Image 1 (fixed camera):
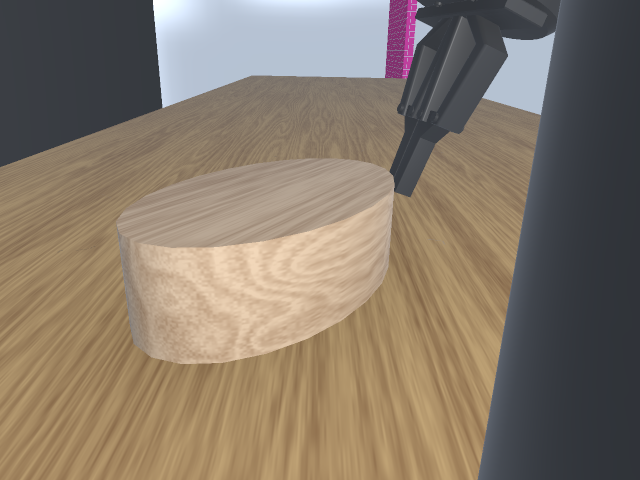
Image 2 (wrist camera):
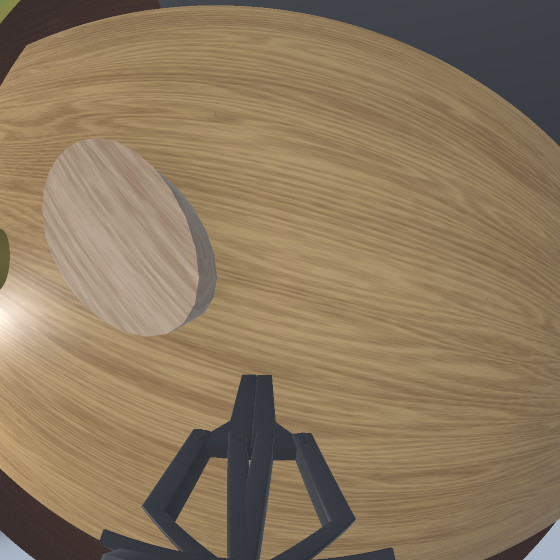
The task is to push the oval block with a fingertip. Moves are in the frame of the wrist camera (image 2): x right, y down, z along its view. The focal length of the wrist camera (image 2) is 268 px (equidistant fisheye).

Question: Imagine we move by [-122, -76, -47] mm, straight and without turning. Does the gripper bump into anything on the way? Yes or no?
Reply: Yes

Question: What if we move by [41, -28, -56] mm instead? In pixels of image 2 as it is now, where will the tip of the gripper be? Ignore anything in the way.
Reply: [378, 361]

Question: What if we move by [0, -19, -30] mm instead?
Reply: [250, 365]

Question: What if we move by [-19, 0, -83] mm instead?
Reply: [159, 487]

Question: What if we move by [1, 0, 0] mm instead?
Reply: [258, 381]

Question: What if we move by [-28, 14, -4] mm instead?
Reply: [205, 405]
